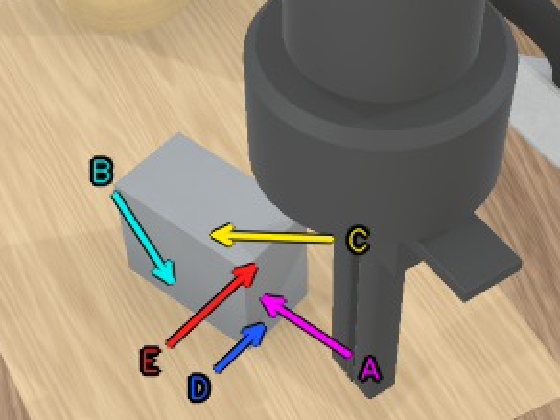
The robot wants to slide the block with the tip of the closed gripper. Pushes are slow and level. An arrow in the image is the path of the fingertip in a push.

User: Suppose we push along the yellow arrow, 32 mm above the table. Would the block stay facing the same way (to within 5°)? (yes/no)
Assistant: no
